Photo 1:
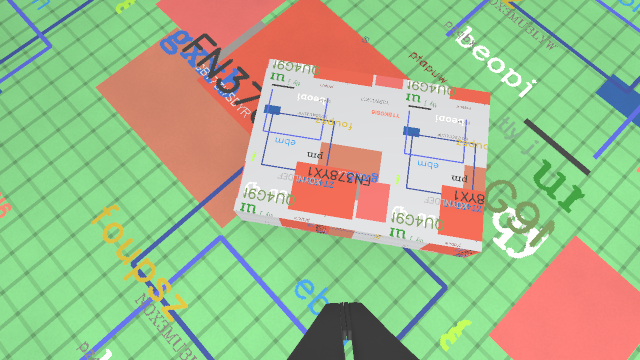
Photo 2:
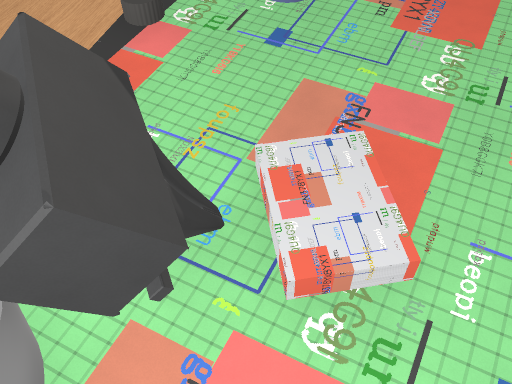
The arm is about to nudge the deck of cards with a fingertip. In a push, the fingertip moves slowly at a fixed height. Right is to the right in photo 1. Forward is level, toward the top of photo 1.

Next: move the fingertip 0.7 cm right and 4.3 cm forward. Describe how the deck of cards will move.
It slides along with almost no turn.
